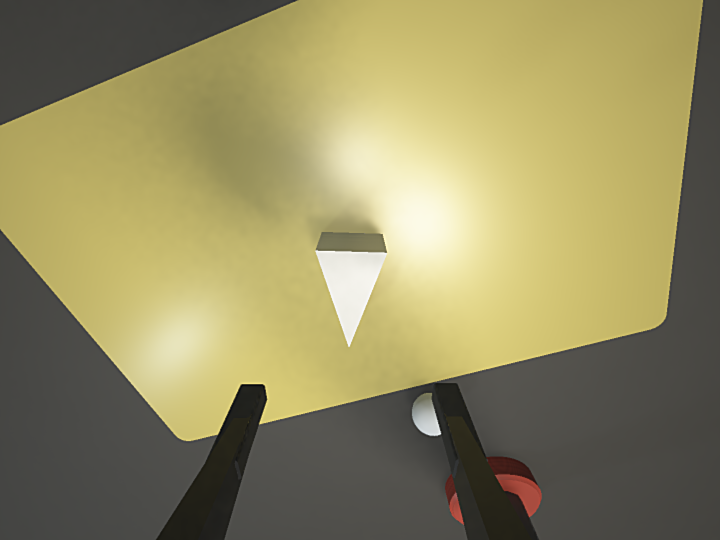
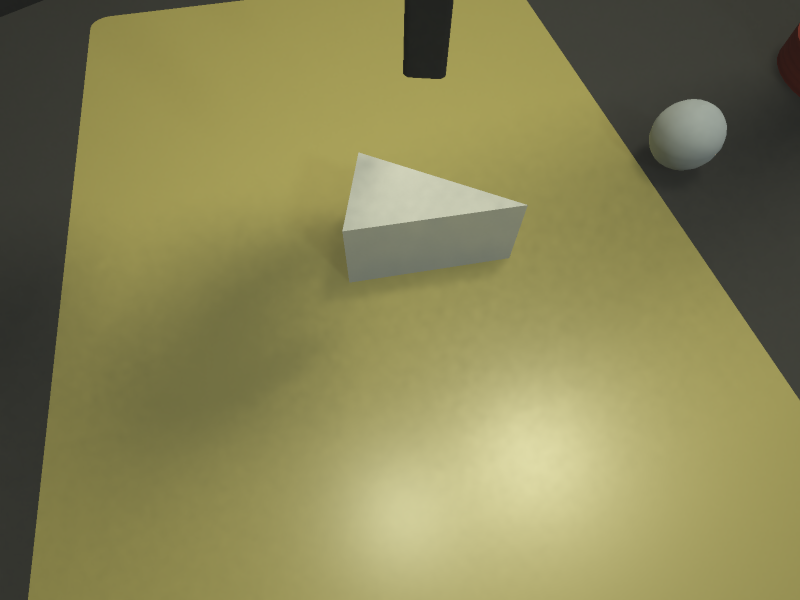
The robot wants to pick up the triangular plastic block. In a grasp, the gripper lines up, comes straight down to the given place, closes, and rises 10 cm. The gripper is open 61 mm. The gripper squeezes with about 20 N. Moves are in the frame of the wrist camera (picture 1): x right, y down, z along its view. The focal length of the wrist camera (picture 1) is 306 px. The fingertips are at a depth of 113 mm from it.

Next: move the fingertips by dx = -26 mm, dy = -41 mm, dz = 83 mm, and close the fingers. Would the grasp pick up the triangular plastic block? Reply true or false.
false

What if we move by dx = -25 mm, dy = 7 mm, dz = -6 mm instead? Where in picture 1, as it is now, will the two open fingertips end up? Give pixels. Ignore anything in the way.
[188, 419] and [363, 418]
